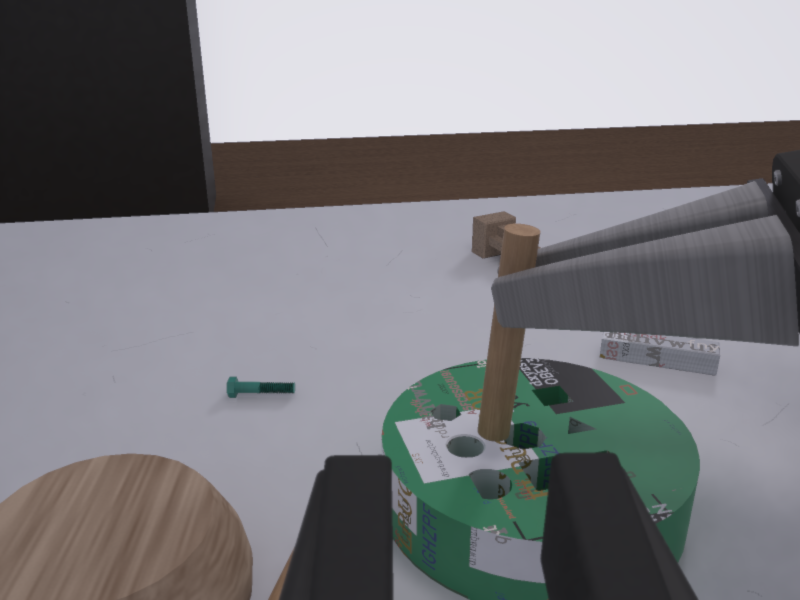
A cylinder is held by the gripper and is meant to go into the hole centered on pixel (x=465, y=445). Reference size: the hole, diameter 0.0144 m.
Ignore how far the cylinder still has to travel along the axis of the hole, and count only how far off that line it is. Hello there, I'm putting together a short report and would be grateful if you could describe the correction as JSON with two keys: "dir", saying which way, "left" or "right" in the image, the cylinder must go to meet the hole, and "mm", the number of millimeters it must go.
{"dir": "left", "mm": 10.4}
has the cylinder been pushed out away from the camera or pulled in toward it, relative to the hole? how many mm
pulled in toward the camera, 2.2 mm
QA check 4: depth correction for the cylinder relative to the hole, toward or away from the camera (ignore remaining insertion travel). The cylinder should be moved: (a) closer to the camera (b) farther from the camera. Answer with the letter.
b
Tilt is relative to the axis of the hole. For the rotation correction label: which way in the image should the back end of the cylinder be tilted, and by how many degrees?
Left, 4°
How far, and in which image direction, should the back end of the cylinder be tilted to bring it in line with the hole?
4° to the left
